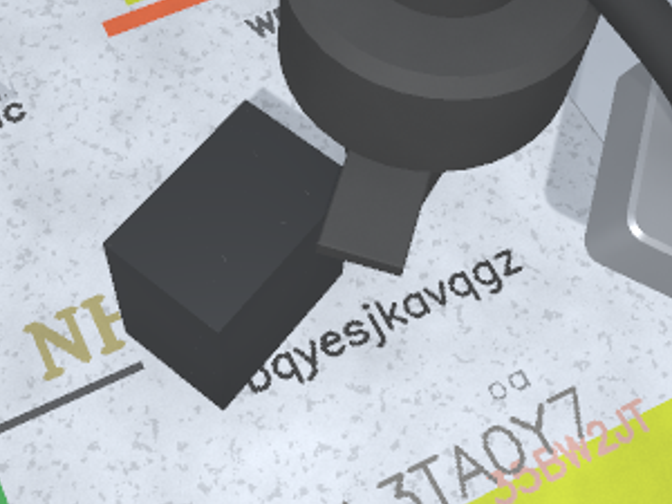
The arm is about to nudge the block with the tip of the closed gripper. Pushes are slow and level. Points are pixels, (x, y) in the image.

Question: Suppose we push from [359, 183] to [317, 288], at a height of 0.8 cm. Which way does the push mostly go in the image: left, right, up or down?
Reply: down

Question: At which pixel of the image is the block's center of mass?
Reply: [234, 260]

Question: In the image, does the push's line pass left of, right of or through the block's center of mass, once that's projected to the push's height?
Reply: Right of it

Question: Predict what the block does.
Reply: It slides, and turns clockwise by about 30° (seen from above).
